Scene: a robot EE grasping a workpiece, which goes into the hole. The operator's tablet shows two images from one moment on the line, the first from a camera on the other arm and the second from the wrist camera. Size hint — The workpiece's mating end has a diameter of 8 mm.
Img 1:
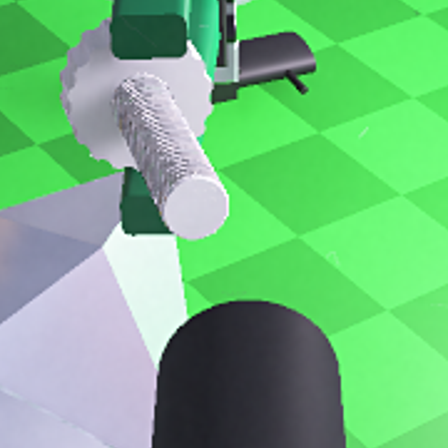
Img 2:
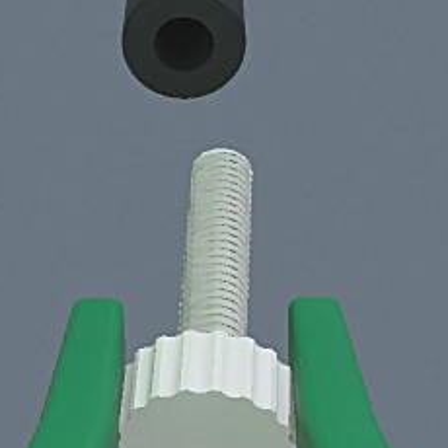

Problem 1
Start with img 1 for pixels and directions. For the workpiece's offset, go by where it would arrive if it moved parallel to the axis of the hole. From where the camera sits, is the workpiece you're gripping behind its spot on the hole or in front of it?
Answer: In front
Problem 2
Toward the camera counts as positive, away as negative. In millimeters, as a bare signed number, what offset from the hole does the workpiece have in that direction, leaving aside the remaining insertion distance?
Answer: 4.8
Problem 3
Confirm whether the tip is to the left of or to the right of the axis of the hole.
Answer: left
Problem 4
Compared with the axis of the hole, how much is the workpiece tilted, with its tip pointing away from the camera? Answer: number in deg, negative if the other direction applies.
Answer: -4.0
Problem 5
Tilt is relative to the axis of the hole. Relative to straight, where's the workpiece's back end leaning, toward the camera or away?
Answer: It's leaning away from the camera.
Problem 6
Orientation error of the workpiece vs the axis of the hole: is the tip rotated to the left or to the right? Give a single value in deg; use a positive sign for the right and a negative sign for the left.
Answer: 13.1
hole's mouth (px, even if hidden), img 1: (248, 377)
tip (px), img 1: (196, 209)
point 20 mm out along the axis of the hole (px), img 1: (248, 276)
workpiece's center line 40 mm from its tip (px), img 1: (134, 89)
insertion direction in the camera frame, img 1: [0.00, 0.41, -0.91]
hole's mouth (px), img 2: (183, 44)
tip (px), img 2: (221, 169)
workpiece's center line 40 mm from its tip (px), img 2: (206, 425)
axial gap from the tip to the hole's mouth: 26.5 mm
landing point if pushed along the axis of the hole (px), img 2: (219, 79)
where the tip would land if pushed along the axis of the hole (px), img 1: (188, 333)
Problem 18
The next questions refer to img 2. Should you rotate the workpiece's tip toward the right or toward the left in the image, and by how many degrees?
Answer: Toward the left, 3.2°
